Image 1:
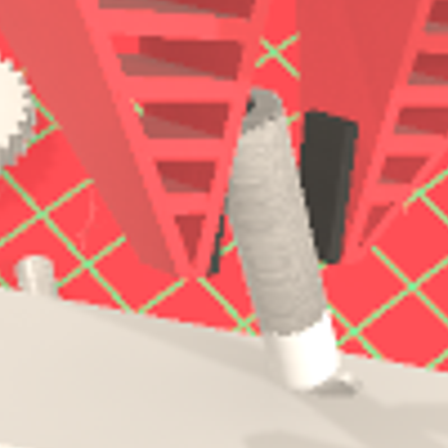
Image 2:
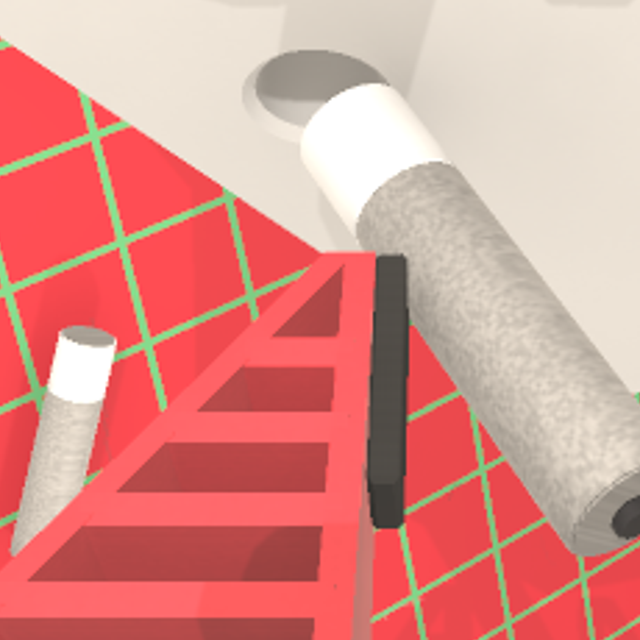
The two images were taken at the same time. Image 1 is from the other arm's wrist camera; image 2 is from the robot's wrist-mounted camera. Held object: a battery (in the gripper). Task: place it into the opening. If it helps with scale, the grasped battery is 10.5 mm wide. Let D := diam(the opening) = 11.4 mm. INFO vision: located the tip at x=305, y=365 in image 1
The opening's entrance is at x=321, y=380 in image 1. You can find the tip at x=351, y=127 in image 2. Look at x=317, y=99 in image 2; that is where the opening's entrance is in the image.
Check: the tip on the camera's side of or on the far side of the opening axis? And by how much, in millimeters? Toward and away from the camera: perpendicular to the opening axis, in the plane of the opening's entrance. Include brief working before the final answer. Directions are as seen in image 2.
Image 2: tip at x=351, y=127, opening at x=317, y=99
Image 1: tip at x=305, y=365, opening at x=321, y=380
Let g be the gap along the axis, d the offset away from image 2's camera, and s the offset to the right in image 2
s ≈ 3.2 mm
In image 2 it looks 2.3 mm out along the axis: 0.78 g + 0.63 d - 0.01 s = 2.3
In image 1 it looks -2.7 mm across the axis (right is positive): -0.65 d - 0.76 s = -2.7
Solving: g = 2.7 mm, d = 0.4 mm
So: far side, 0.4 mm
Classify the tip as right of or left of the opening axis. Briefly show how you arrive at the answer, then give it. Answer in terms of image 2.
Tip at x=351, y=127, opening at x=317, y=99
Gap along the axis ≈ 2.6 mm
Pushed straight in, it lands at x=352, y=105
Its miss has a component of 35.4 px right
Scale that way ≈ 11.2 px/mm
Offset = 35.4 / 11.2 = 3.2 mm
So: right
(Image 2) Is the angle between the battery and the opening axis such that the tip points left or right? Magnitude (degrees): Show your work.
Tip at x=351, y=127
30 mm back along its center line: x=528, y=370
If it were straight, that would be at x=332, y=435
The difference has a component of 190.3 px right
At about 12.95 px/mm, that's 190.3 / 12.95 = 14.7 mm
Its back end leans asin(14.7 / 30) = 29° that way, so its tip points left
So: left, 29°
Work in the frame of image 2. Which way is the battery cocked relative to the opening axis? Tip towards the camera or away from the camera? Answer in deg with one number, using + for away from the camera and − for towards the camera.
9
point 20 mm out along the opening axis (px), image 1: x=341, y=252
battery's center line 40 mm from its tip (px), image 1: x=248, y=137
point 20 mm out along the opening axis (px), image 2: x=302, y=290
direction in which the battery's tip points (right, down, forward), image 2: [-0.50, -0.59, 0.64]
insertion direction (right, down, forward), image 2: [0.00, -0.75, 0.66]
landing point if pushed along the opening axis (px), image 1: x=303, y=381
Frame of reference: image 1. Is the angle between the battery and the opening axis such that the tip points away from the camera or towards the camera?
away
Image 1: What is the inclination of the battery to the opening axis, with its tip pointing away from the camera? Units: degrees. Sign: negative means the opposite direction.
26
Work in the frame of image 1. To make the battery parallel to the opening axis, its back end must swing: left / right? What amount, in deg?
right, 17°
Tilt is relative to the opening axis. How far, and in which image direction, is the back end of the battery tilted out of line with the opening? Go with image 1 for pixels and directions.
17° to the left
